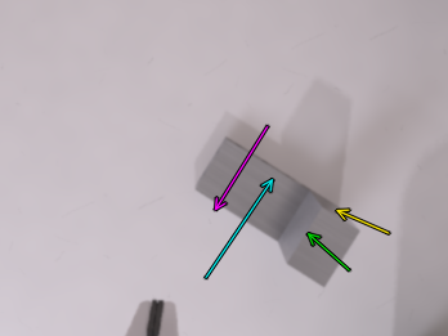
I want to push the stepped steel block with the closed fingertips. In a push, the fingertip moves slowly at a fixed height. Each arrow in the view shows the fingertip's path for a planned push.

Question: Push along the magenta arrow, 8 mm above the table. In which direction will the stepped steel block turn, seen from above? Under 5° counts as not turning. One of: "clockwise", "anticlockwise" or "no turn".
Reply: anticlockwise
